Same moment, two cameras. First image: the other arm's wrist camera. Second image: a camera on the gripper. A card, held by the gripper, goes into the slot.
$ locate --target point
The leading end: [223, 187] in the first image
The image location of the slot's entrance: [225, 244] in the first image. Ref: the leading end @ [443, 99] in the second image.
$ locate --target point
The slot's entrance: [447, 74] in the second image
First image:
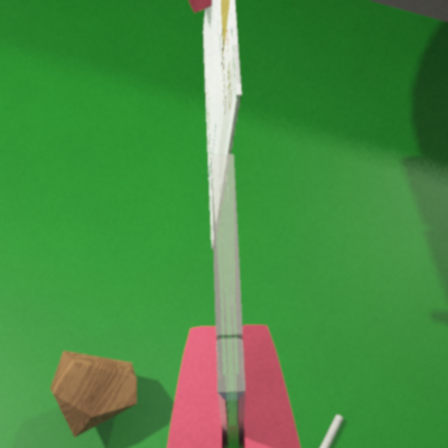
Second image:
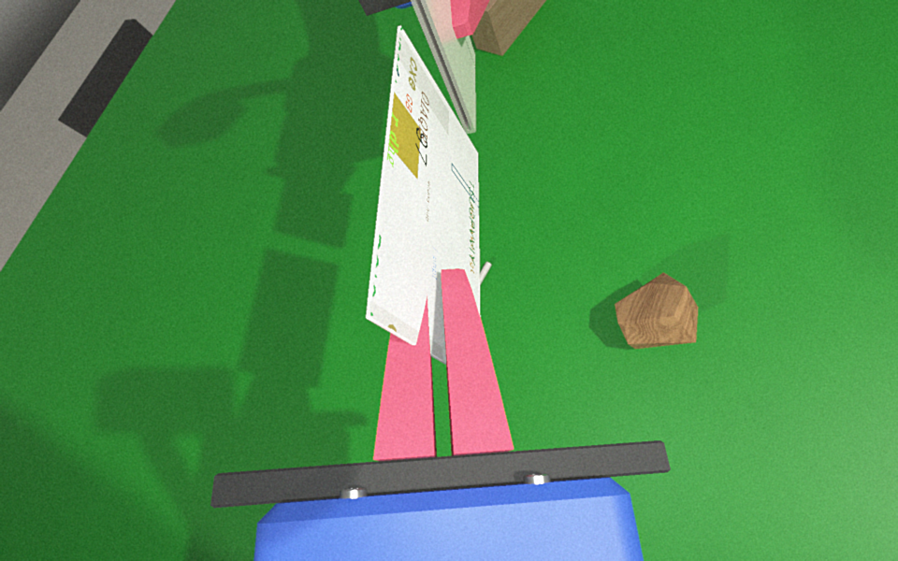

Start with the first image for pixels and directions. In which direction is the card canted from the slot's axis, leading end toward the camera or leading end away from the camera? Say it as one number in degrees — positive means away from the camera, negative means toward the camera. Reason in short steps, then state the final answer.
Leading end at [223, 187]
50 mm back along its center line: [216, 35]
If it were straight, that would be at [217, 39]
The difference has a component of 3.8 px toward the camera
At about 3.4 px/mm, that's 3.8 / 3.4 = 1.1 mm
Its back end leans asin(1.1 / 50) = 1° that way, so its leading end points away from the camera
Answer: 1
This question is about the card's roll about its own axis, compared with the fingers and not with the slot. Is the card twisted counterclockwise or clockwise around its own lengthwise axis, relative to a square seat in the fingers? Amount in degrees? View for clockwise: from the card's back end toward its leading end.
Counterclockwise, 26°
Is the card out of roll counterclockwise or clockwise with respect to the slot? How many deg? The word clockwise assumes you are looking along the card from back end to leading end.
Counterclockwise, 8°
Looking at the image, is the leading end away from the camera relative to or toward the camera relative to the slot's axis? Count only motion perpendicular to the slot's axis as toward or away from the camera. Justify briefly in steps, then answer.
The first image: leading end at [223, 187], slot at [225, 244]
The second image: leading end at [443, 99], slot at [447, 74]
Let g be the gap along the axis, d the offset away from the first image's camera, and s the offset to the right in the first image
s ≈ 0.0 mm
In the first image it looks 13.1 mm out along the axis: 0.83 g - 0.56 d = 13.1
In the second image it looks 7.2 mm out along the axis: 0.64 g + 0.72 d + 0.27 s = 7.2
Solving: g = 14.1 mm, d = -2.5 mm
Answer: Toward
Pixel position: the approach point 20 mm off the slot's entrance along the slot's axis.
[223, 174]
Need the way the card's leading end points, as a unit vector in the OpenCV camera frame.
[0.07, 0.92, -0.38]
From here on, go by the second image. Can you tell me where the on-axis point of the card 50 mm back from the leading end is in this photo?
[439, 229]
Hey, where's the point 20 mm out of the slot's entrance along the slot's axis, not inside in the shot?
[446, 118]
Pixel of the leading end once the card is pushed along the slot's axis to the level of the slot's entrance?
[444, 68]
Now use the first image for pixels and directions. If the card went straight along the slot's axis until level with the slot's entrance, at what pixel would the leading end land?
[225, 237]
